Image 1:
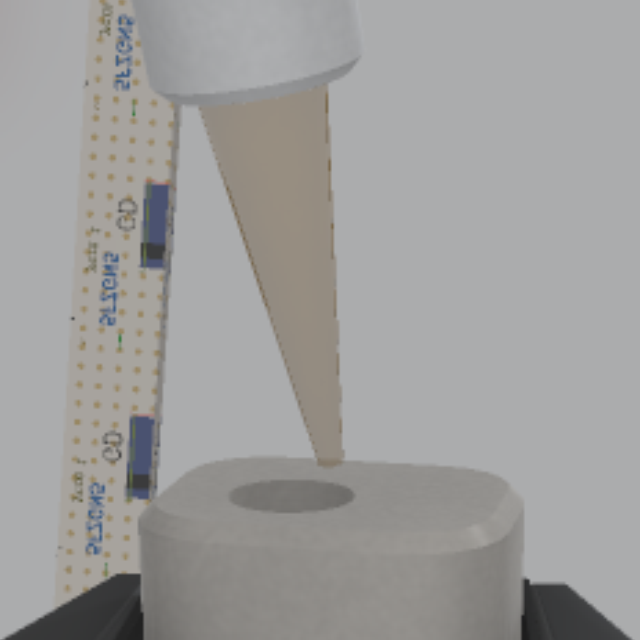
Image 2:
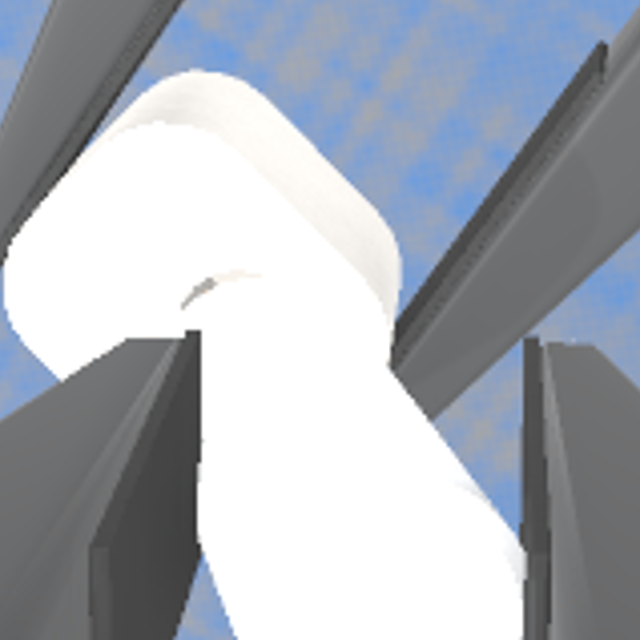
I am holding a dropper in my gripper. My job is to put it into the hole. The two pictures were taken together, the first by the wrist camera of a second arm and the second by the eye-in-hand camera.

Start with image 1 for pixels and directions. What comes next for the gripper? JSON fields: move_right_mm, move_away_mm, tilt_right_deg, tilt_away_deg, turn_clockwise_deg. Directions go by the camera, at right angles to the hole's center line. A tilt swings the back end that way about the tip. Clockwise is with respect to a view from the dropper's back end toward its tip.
{"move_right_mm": -2.9, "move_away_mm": 1.6, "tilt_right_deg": 9, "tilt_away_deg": 7, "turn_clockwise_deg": 0}
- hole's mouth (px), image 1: (291, 495)
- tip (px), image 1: (330, 462)
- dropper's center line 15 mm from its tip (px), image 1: (293, 259)
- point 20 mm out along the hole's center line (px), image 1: (286, 216)
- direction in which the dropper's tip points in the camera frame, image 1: [0.15, 0.88, 0.44]
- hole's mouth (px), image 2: (238, 332)
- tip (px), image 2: (212, 301)
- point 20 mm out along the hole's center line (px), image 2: (214, 398)
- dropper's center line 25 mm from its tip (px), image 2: (255, 378)
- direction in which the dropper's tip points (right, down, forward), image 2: [-0.20, -0.26, 0.94]
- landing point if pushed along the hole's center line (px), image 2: (215, 293)
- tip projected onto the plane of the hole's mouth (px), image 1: (331, 501)
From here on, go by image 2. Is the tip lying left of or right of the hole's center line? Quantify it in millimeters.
1.6 mm left
